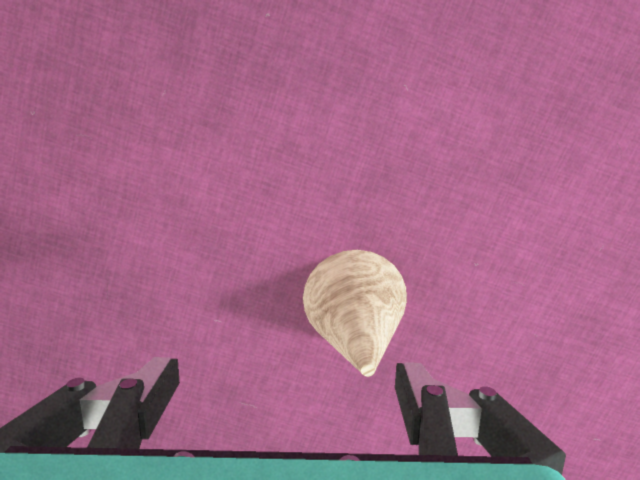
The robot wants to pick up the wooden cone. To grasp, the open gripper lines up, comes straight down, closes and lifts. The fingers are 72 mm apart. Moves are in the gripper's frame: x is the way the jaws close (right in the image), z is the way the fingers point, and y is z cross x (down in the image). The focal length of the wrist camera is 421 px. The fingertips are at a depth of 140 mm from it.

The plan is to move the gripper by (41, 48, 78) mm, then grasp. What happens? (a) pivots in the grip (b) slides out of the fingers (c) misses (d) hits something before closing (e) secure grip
b
